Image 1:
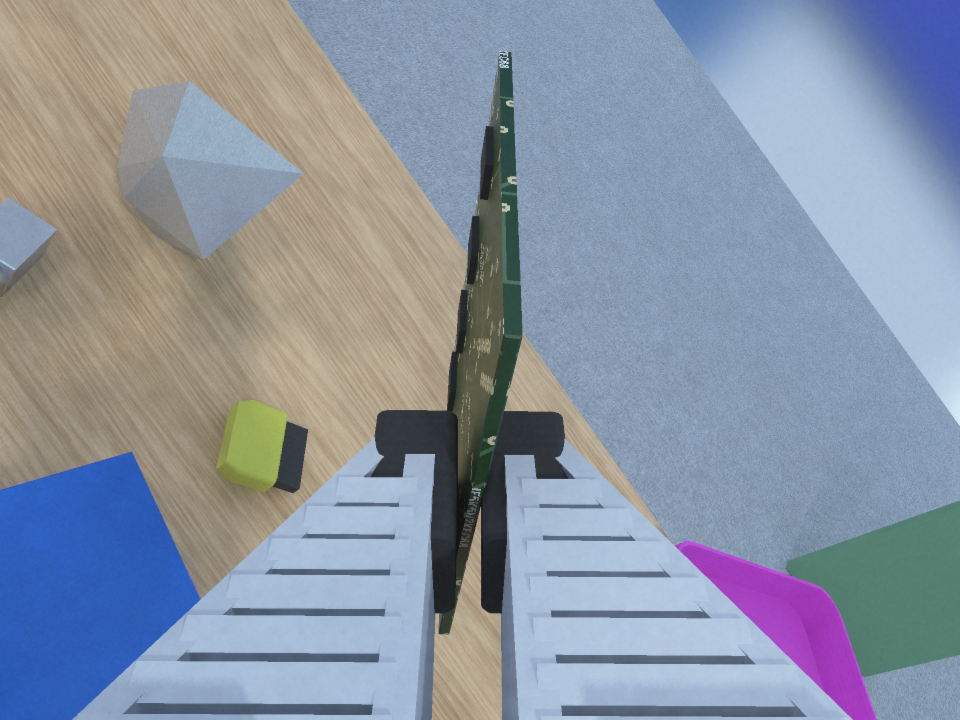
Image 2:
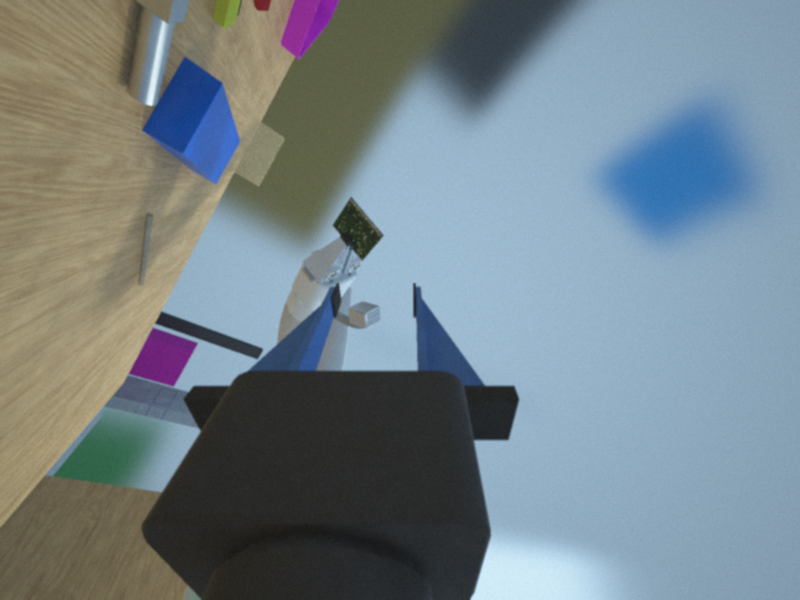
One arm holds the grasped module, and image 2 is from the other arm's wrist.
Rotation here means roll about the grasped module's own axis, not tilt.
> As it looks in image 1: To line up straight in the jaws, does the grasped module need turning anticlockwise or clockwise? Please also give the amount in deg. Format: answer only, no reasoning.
Anticlockwise, 7 deg
